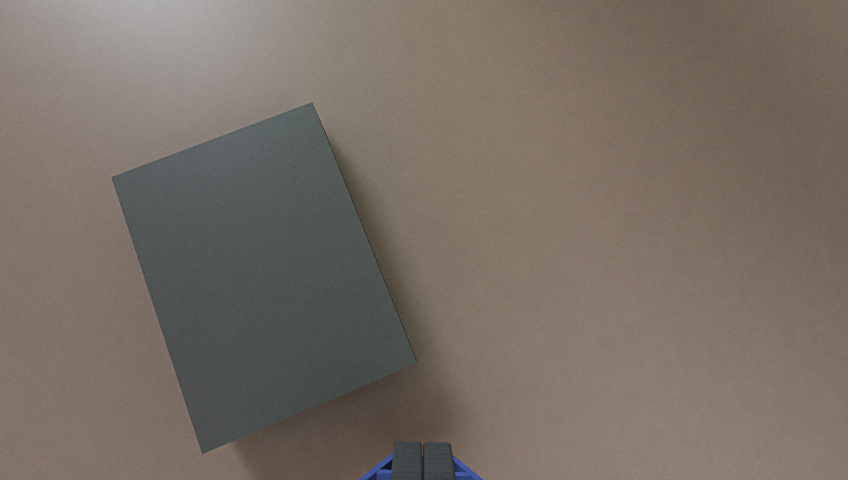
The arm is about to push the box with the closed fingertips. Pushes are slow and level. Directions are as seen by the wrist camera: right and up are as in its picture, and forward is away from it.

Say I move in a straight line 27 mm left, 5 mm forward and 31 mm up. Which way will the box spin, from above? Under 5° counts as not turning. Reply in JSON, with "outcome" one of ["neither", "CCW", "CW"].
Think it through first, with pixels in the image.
The push goes from [422, 457] to [326, 339].
In the image, it goes mostly up.
The center of mass is at [270, 272].
The push's line passes through the center of mass.
Pushing up, through the center of mass, slides it with almost no turn.
Answer: {"outcome": "neither"}

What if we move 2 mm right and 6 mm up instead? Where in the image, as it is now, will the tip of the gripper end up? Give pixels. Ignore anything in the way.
[428, 435]

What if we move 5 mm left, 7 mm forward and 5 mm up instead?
[405, 431]

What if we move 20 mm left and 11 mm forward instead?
[353, 442]
